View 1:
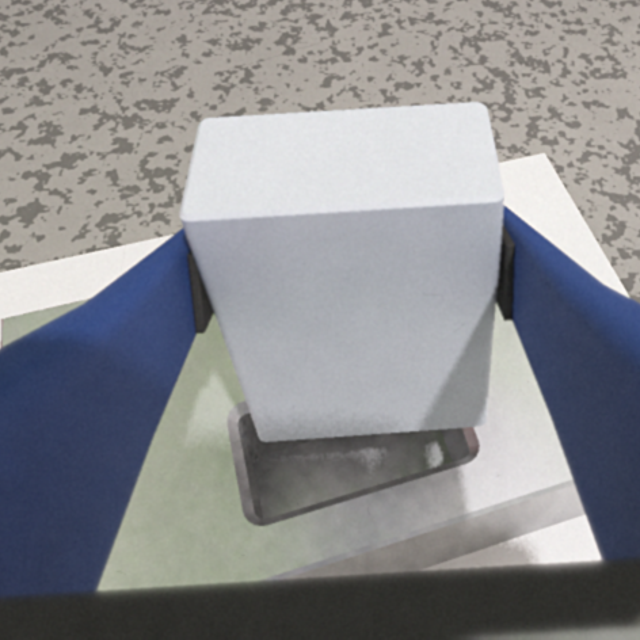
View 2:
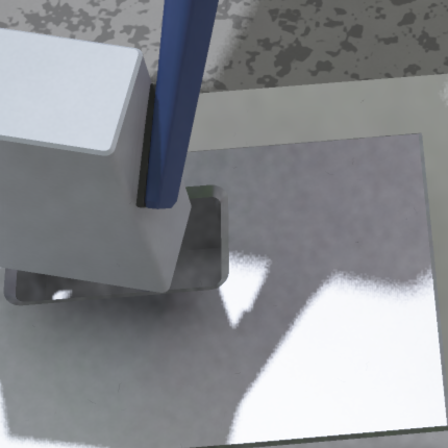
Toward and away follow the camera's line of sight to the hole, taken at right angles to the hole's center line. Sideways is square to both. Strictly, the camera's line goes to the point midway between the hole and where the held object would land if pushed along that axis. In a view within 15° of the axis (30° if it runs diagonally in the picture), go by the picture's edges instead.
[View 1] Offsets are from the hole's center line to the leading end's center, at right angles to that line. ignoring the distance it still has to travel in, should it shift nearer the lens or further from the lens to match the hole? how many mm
nearer the lens, 4.3 mm

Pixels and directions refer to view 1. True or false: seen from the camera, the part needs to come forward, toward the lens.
True

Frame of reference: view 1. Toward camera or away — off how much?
4.3 mm away from the camera.

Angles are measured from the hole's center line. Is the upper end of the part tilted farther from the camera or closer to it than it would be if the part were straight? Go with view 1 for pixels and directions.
farther

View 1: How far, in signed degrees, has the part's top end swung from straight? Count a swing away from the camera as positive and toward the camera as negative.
+5.1°

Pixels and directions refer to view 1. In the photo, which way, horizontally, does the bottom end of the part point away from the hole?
Right

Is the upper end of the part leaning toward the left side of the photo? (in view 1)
Yes

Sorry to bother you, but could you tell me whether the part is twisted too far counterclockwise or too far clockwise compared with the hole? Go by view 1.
Clockwise

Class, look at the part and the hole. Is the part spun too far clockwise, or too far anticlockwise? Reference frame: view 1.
clockwise

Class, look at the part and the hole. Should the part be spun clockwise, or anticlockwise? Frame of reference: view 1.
anticlockwise

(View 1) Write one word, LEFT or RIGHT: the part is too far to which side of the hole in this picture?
RIGHT
